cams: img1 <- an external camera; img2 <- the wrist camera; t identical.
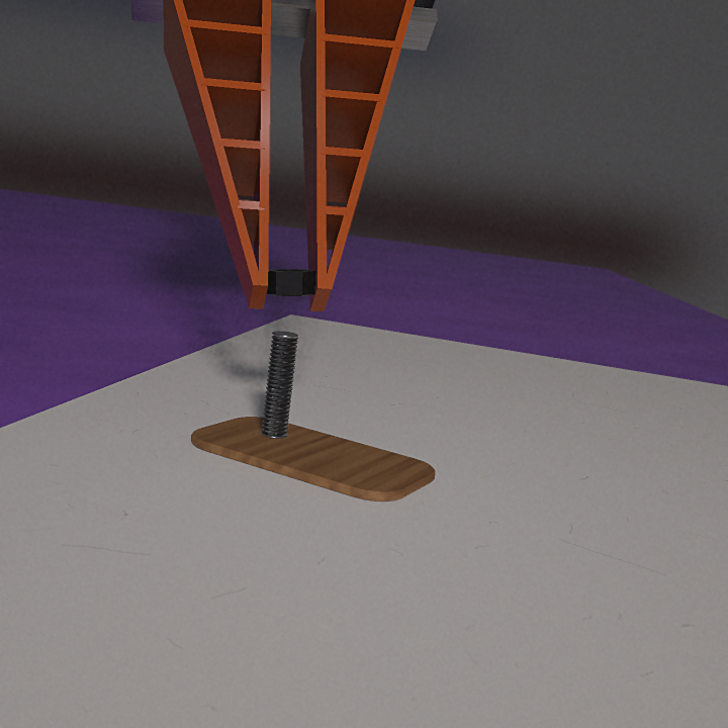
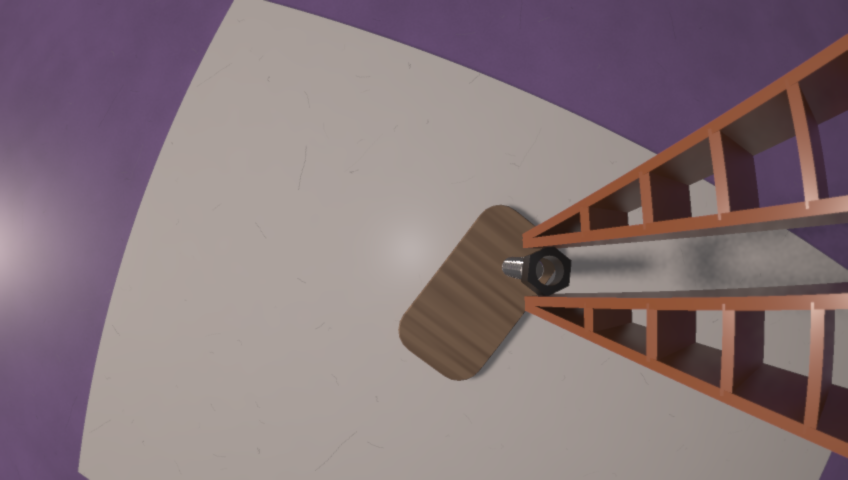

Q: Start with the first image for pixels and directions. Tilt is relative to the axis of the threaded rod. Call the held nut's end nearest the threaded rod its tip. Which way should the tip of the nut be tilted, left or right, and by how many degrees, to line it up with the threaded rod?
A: Left, 6 degrees

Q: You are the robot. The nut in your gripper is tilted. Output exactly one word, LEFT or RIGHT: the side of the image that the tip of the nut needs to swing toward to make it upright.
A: LEFT
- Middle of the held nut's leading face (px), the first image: [290, 294]
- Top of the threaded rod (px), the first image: [285, 333]
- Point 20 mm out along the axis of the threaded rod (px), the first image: [293, 265]
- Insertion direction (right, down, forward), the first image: [-0.13, 0.97, 0.20]
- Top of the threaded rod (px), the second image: [532, 270]
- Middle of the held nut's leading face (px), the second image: [542, 272]
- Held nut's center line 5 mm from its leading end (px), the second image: [547, 271]
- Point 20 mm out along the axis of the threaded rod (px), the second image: [550, 272]
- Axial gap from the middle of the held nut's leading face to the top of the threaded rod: 12 mm
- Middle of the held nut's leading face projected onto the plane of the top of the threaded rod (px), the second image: [532, 270]
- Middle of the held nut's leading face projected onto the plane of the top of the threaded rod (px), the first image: [285, 333]
